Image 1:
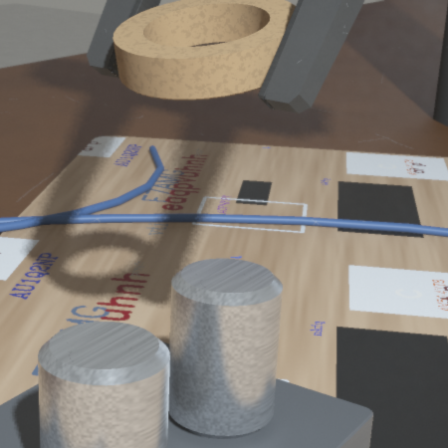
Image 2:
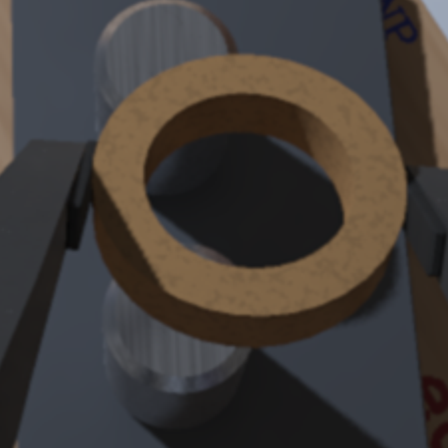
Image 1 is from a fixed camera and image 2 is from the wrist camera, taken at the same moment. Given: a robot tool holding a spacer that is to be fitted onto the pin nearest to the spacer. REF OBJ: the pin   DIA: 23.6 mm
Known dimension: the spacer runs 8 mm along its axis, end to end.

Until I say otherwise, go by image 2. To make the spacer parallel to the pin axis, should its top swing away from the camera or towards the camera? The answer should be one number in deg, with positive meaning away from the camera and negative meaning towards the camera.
-13
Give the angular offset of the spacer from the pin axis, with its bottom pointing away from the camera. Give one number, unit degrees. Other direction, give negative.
-13
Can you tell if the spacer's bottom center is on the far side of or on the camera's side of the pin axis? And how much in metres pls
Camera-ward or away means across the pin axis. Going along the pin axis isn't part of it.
far side, 0.0019 m
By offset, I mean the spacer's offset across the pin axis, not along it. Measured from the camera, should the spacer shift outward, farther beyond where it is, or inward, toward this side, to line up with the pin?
Inward
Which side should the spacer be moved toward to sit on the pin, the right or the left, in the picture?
left
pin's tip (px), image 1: x=227, y=274
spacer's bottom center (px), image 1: x=210, y=63
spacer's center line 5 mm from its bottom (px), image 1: x=208, y=39
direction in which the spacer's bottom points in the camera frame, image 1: [0.13, 0.84, 0.53]
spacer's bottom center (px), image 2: x=242, y=214
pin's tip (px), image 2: x=180, y=313
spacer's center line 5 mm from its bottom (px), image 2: x=246, y=191
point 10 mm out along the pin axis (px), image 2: x=182, y=295
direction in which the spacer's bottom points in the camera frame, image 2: [-0.01, 0.53, 0.85]
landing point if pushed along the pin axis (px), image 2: x=219, y=308
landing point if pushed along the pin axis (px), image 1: x=202, y=269
